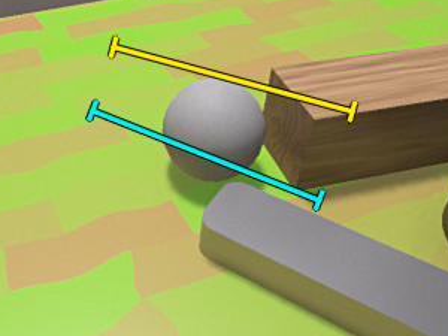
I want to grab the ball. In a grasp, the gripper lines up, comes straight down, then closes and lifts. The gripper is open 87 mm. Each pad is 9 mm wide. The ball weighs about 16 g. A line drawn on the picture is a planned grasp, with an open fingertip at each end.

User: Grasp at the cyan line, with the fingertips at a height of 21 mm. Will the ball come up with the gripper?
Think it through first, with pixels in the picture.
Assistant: Open fingertips: (92, 110) and (319, 200)
Way in: clear.
The fingers overlap it by 12 mm from their tips.
They only catch its edge, so the first finger pushes it aside.
Answer: No.
